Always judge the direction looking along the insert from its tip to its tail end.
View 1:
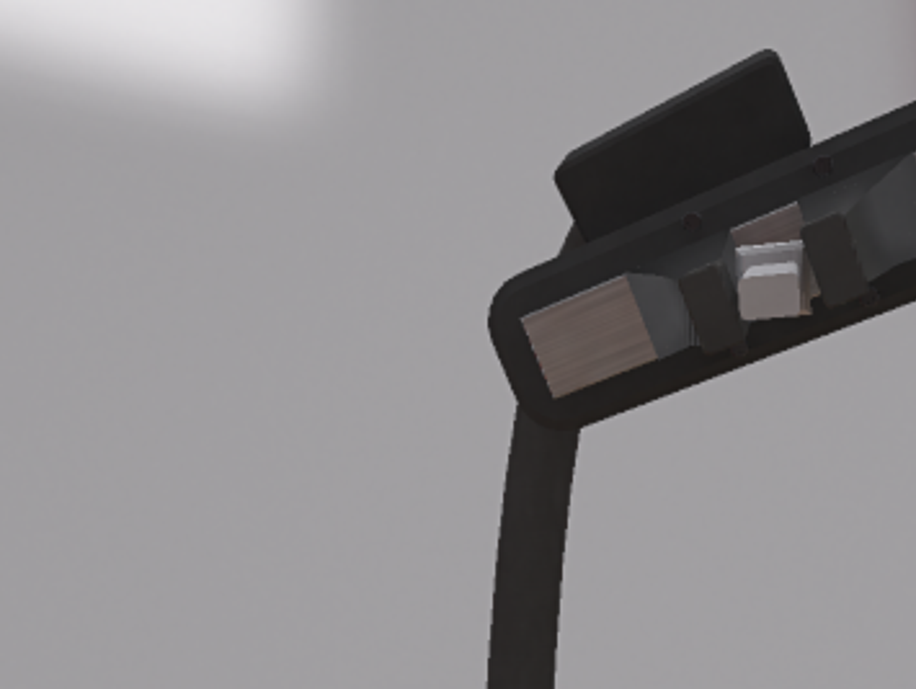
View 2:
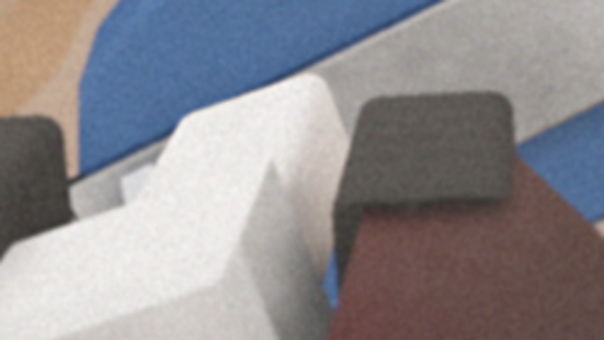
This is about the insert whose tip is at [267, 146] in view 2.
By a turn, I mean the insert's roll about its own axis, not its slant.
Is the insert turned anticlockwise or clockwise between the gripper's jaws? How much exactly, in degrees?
clockwise, 16 deg
